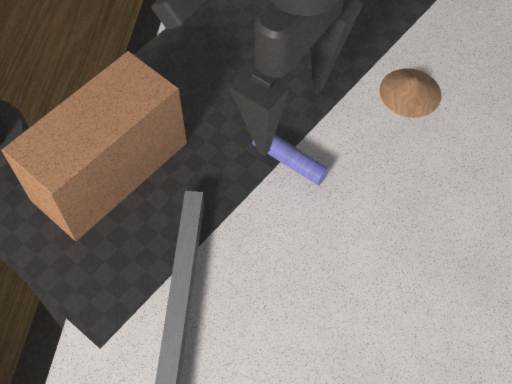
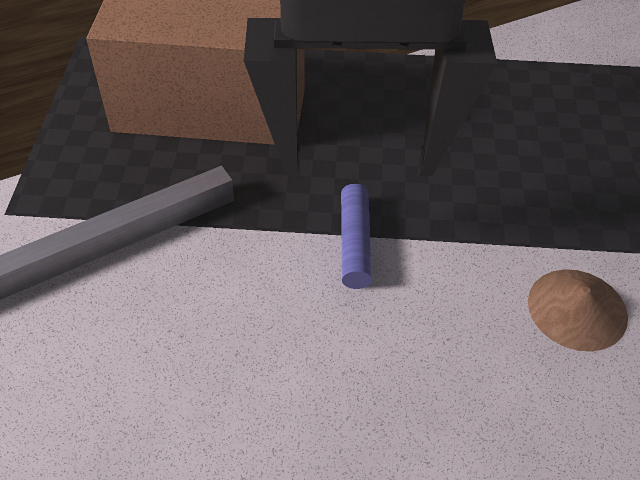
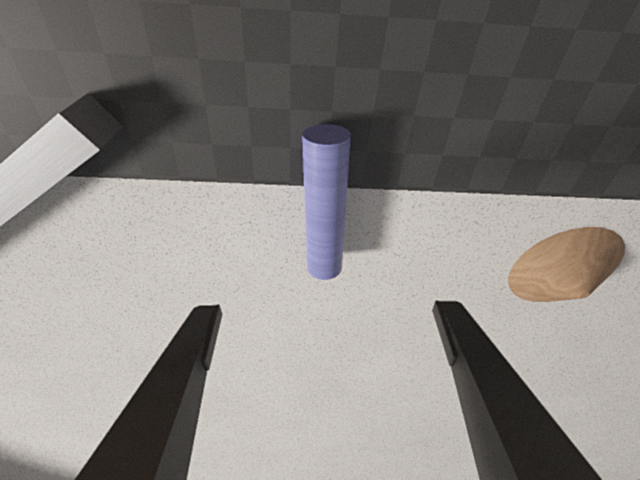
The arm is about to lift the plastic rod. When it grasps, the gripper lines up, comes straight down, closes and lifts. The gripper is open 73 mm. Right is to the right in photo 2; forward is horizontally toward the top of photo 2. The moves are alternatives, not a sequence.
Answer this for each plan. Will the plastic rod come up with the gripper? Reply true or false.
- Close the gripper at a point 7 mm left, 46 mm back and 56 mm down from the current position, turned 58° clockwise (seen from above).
false
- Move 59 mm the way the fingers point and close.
true
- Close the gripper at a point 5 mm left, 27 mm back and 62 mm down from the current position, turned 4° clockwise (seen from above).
true
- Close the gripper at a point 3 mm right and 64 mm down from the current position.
true
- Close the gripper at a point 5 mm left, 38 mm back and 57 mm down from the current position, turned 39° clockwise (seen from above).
false
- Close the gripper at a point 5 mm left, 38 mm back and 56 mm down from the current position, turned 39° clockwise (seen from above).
false
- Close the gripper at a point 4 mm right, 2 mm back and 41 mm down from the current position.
false
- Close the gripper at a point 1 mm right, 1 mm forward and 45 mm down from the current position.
false
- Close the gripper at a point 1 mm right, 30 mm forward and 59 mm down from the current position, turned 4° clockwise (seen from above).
true
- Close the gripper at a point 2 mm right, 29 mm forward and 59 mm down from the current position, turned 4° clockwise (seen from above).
true
